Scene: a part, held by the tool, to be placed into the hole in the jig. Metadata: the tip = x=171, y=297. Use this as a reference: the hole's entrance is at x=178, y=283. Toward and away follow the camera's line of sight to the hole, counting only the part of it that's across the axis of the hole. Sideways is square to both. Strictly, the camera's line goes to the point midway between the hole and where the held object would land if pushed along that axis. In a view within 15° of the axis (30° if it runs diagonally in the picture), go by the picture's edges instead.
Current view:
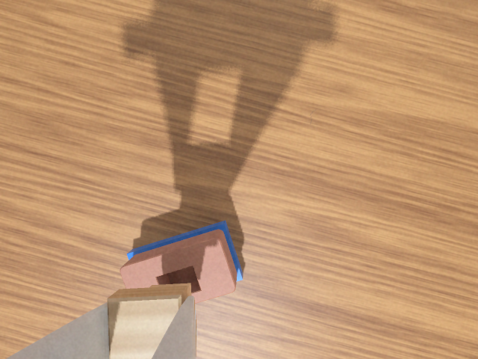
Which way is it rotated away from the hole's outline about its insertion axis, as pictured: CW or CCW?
CW

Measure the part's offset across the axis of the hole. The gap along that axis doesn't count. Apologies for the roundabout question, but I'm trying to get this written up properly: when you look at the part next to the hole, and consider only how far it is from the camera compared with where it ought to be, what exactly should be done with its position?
Move it closer to the camera

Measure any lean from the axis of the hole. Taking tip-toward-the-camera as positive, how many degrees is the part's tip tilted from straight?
-7 degrees

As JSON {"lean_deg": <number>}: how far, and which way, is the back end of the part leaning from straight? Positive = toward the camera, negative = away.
{"lean_deg": 7}

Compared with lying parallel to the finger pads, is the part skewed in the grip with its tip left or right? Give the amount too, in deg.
1° left

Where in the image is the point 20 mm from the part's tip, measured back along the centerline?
x=160, y=314

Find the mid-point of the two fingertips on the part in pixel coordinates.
x=155, y=314

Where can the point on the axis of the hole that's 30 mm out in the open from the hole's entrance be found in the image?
x=161, y=314

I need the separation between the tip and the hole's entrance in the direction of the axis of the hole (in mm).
12

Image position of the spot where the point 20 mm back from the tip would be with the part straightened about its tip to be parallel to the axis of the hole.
x=159, y=320

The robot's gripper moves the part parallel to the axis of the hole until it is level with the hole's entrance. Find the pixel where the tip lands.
x=177, y=286

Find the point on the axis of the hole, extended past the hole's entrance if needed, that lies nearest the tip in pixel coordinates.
x=172, y=294
